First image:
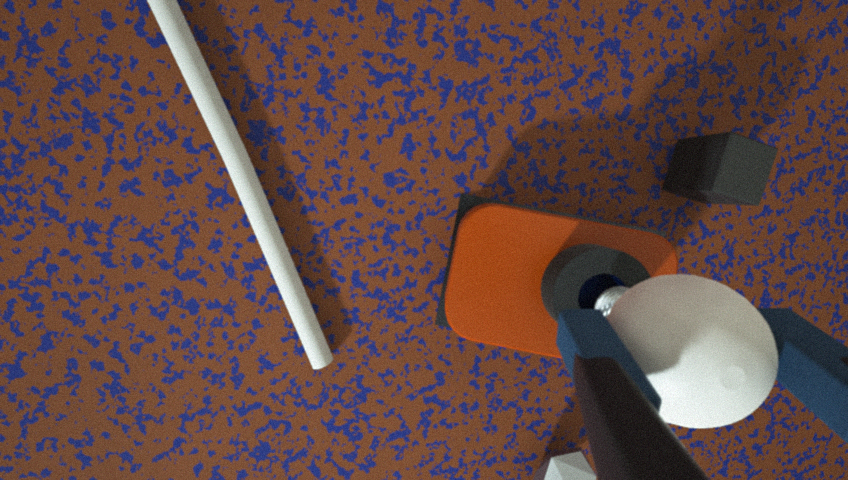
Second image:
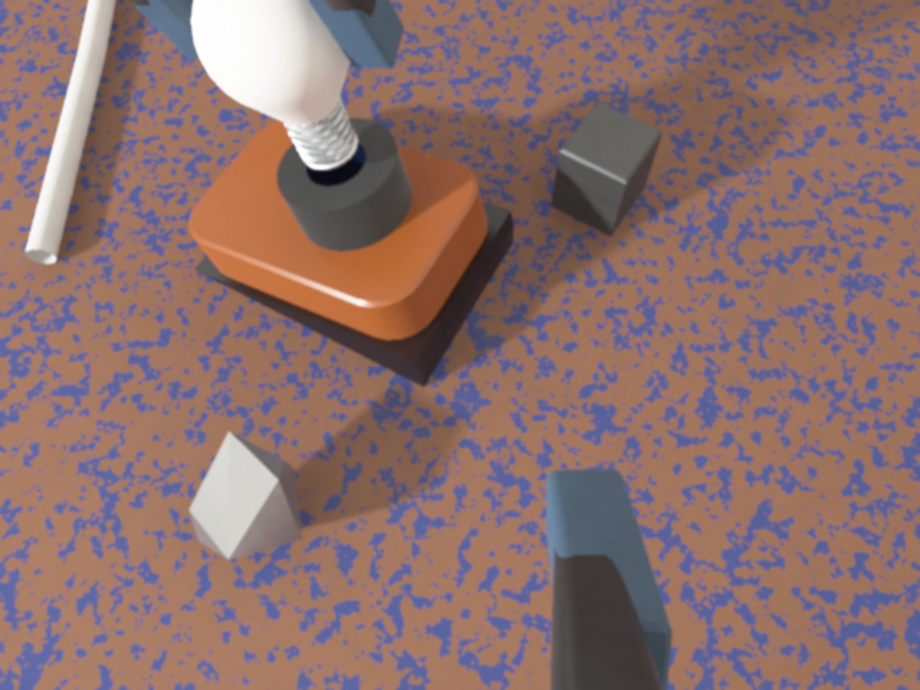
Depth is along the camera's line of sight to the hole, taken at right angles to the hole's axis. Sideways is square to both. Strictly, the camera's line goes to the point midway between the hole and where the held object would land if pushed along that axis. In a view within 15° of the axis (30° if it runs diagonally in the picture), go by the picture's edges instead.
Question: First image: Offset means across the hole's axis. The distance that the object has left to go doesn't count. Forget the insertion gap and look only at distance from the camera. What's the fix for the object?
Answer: Move it toward the camera.
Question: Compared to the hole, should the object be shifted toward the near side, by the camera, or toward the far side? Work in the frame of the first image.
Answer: Toward the near side, 2.0 mm.
